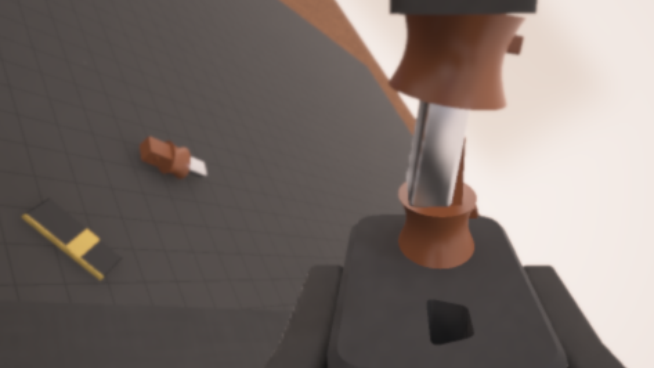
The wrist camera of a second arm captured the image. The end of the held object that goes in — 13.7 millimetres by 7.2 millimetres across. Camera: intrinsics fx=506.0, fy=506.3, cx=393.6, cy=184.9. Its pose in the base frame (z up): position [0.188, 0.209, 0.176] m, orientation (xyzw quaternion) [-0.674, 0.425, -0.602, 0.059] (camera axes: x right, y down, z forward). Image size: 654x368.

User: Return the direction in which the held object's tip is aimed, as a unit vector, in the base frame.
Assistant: [-0.16, -0.64, -0.75]
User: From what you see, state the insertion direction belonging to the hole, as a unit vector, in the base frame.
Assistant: [-0.18, -0.74, -0.65]
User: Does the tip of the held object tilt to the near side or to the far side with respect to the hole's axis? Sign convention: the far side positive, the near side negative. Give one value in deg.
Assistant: -1
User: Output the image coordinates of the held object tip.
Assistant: (427, 194)
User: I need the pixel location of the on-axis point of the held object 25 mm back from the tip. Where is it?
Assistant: (454, 45)
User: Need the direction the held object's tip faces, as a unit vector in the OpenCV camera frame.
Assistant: [-0.15, 0.93, 0.34]
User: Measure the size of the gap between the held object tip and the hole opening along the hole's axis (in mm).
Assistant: 25.5 mm
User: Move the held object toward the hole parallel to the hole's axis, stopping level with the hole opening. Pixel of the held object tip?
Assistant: (424, 320)
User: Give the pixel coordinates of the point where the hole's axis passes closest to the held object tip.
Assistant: (455, 194)
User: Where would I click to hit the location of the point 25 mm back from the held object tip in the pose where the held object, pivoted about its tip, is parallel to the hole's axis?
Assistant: (431, 43)
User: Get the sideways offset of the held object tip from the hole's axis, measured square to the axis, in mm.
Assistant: 4.7 mm
